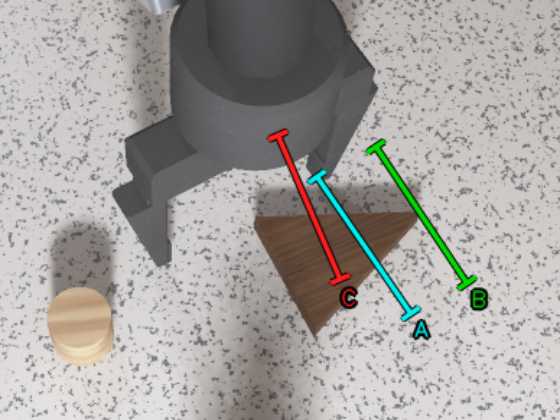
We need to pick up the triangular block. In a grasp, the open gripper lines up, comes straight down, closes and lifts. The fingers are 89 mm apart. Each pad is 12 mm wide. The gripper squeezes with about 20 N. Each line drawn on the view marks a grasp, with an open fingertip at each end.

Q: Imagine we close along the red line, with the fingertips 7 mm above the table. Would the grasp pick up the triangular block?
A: No
